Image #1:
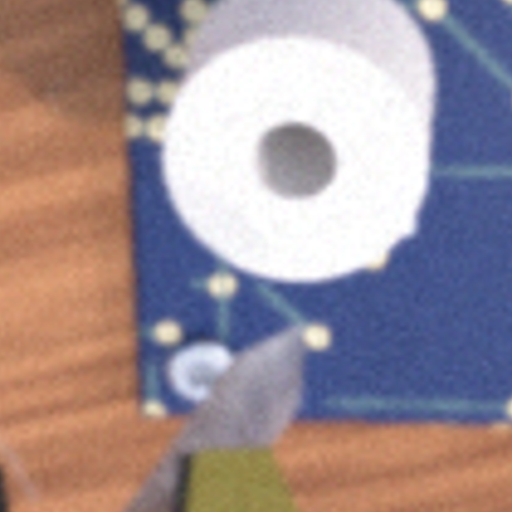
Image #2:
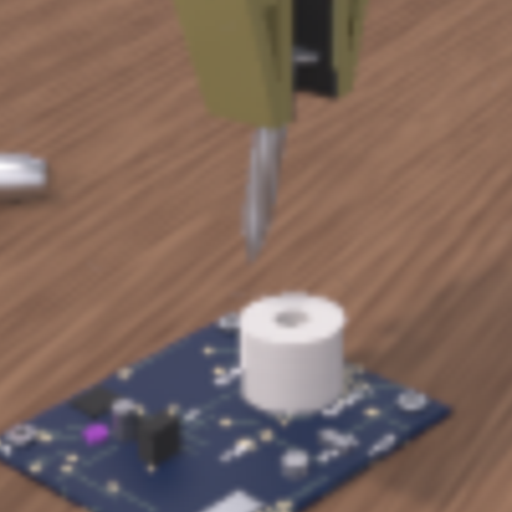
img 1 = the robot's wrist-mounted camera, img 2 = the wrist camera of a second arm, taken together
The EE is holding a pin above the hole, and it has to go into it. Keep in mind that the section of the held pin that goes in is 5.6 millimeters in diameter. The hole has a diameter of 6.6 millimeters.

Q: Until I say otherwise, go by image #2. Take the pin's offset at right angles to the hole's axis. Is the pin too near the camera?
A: No
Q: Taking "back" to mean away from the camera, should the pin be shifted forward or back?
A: forward
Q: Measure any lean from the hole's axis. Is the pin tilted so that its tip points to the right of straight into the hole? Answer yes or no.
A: no
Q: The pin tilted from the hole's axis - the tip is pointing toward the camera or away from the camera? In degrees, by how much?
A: Toward, 10°
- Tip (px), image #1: (300, 330)
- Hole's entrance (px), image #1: (294, 161)
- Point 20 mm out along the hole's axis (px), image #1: (269, 290)
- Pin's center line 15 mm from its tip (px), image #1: (229, 434)
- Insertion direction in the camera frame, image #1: [0.04, -0.47, 0.88]
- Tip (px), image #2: (250, 264)
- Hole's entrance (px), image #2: (292, 318)
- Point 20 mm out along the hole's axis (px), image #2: (291, 218)
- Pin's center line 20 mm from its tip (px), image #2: (266, 158)
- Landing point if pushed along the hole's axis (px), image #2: (252, 305)
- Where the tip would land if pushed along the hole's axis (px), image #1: (309, 275)
